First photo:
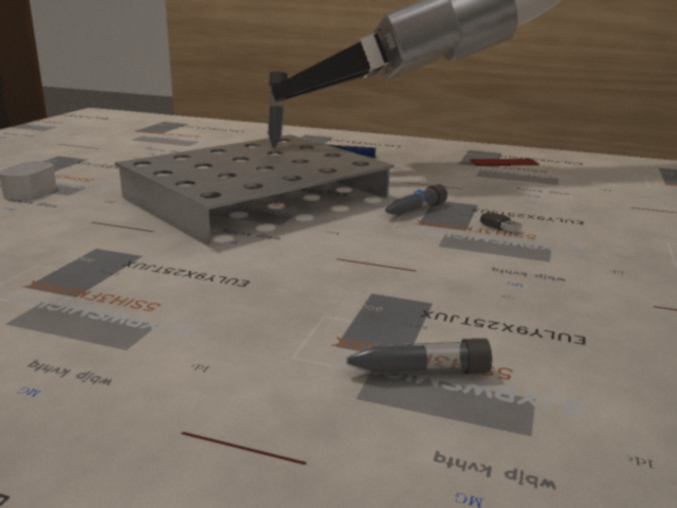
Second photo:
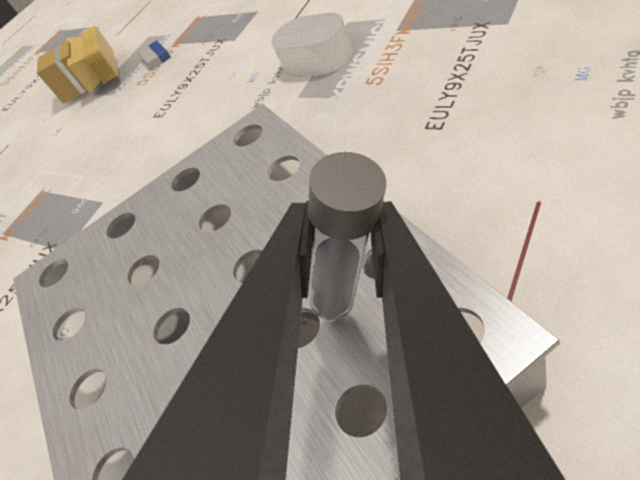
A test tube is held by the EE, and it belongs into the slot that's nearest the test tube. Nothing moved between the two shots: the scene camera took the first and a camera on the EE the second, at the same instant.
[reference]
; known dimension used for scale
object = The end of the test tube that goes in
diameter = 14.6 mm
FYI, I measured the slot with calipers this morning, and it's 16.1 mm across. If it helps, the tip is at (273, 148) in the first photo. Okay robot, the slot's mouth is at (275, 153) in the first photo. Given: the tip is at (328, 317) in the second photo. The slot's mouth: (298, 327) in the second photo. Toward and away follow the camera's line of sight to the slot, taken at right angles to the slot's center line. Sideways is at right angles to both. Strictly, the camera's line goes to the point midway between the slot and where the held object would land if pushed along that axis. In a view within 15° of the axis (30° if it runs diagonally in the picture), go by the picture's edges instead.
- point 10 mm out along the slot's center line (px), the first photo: (275, 142)

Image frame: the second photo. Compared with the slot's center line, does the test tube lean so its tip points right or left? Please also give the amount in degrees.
15.9° left

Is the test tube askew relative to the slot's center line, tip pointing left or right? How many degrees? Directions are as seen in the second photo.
15.9° left

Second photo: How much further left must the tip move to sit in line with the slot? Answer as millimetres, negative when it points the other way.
10.7
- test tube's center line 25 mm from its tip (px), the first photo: (275, 122)
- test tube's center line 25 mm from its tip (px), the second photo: (334, 280)
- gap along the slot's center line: 1.7 mm

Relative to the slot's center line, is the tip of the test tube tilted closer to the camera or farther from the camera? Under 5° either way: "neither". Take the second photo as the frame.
farther

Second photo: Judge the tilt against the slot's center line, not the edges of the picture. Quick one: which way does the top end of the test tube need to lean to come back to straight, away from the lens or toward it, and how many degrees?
Away from the lens, 16.7°
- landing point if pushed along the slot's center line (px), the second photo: (330, 319)
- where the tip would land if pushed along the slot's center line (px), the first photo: (273, 150)

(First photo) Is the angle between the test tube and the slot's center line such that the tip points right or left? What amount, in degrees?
4.8° left

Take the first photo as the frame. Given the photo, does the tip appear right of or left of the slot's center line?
left

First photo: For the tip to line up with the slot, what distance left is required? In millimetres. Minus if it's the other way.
-1.4
